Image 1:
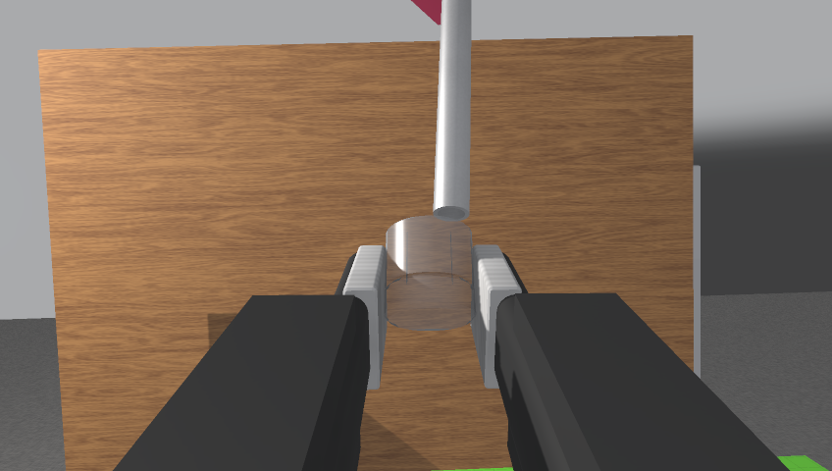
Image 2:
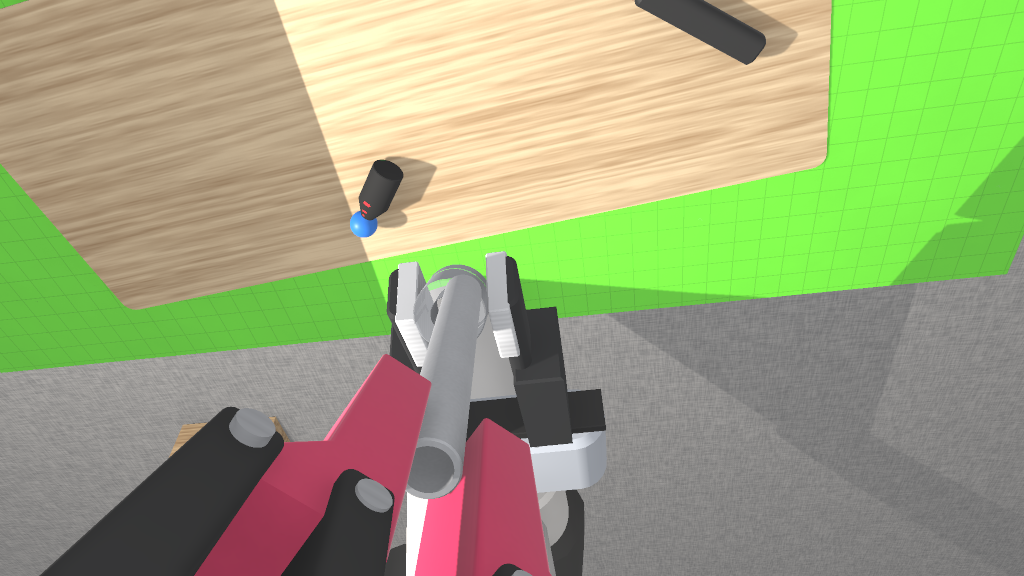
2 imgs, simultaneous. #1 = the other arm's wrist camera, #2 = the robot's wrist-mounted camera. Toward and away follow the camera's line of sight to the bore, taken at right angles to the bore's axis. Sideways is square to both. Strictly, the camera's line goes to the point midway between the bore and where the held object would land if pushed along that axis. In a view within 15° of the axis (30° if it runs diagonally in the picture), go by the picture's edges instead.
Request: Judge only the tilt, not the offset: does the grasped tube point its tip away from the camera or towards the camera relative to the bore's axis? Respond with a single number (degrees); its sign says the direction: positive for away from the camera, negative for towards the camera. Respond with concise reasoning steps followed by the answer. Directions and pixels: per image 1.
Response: Tip at (451, 213)
50 mm back along its center line: (454, 80)
If it were straight, that would be at (446, 84)
The difference has a component of 4.2 px towards the camera
At about 2.04 px/mm, that's 4.2 / 2.04 = 2.1 mm
Its back end leans asin(2.1 / 50) = 2° that way, so its tip points away from the camera
Answer: 2
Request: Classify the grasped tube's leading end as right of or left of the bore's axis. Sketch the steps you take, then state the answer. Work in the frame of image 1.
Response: Tip at (451, 213), bore at (428, 234)
Gap along the axis ≈ 11.1 mm
Pushed straight in, it lands at (452, 247)
Its miss has a component of 23.3 px right
Scale that way ≈ 3.55 px/mm
Offset = 23.3 / 3.55 = 6.6 mm
Answer: right
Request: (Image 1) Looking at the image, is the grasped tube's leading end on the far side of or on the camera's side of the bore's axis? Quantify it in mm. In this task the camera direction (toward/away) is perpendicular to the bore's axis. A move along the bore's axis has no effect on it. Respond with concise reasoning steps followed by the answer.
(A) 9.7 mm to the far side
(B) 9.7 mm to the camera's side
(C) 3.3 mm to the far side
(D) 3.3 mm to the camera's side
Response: Image 1: tip at (451, 213), bore at (428, 234)
Image 2: tip at (463, 292), bore at (449, 314)
Let g be the gap along the axis, d the offset away from image 1's camera, and s the offset to the right in image 1
s ≈ 6.6 mm
In image 1 it looks 6.0 mm out along the axis: 0.91 g - 0.42 d + 0.01 s = 6.0
In image 2 it looks -7.8 mm out along the axis: 0.3 g - 0.82 d - 0.48 s = -7.8
Solving: g = 11.0 mm, d = 9.7 mm
Answer: A
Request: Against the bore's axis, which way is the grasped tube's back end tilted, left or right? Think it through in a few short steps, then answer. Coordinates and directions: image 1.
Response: Tip at (451, 213)
50 mm back along its center line: (454, 80)
If it were straight, that would be at (446, 84)
The difference has a component of 8.1 px right
At about 2.94 px/mm, that's 8.1 / 2.94 = 2.8 mm
Its back end leans asin(2.8 / 50) = 3° that way, so its tip points left
Answer: right
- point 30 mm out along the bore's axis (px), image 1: (427, 143)
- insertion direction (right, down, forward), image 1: [0.01, 0.90, -0.43]
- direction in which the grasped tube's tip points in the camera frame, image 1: [-0.04, 0.92, -0.39]
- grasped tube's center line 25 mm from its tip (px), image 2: (458, 318)
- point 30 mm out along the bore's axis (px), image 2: (435, 344)
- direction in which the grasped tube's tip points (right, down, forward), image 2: [-0.01, -0.27, 0.96]
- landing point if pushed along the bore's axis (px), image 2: (467, 283)
